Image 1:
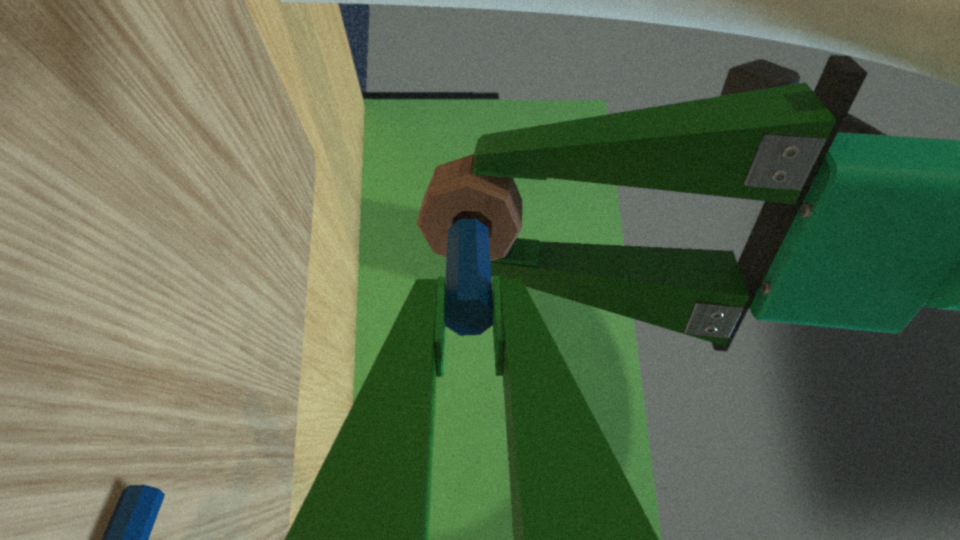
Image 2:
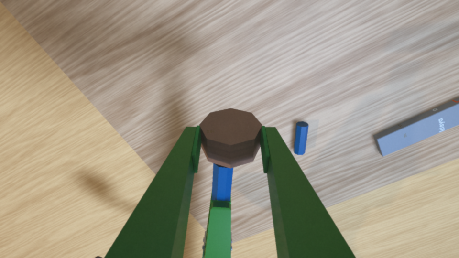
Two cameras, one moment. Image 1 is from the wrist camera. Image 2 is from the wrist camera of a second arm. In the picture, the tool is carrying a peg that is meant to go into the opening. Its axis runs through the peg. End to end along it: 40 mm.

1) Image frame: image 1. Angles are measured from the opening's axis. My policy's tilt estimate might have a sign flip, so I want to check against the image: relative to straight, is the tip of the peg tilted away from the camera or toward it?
The tip is tilted away from the camera.

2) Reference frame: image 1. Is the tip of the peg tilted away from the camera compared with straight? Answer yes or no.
yes

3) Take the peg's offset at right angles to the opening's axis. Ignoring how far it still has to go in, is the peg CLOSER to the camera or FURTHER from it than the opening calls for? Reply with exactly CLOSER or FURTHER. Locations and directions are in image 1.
CLOSER

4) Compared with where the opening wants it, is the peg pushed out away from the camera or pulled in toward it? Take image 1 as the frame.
Pulled in

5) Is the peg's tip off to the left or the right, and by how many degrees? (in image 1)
The left, 5°

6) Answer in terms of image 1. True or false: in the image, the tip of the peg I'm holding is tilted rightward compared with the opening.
False

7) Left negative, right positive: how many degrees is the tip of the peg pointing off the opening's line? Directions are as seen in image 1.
-5°
